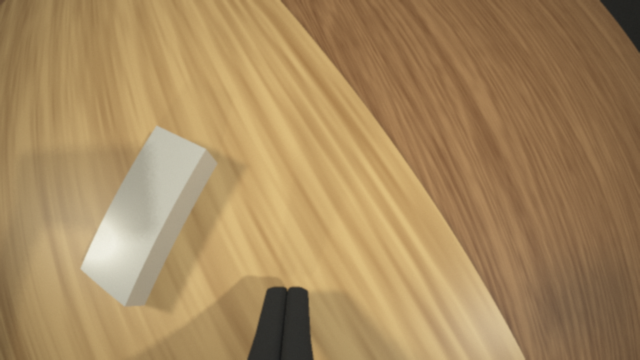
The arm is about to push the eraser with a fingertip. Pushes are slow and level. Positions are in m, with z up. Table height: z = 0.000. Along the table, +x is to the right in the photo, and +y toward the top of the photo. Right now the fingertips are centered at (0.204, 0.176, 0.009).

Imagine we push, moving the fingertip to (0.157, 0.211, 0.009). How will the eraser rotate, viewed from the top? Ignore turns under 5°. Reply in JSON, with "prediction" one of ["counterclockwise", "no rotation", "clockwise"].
{"prediction": "counterclockwise"}

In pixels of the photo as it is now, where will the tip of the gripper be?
(159, 185)

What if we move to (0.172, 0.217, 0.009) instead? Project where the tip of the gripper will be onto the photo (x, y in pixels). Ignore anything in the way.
(201, 168)
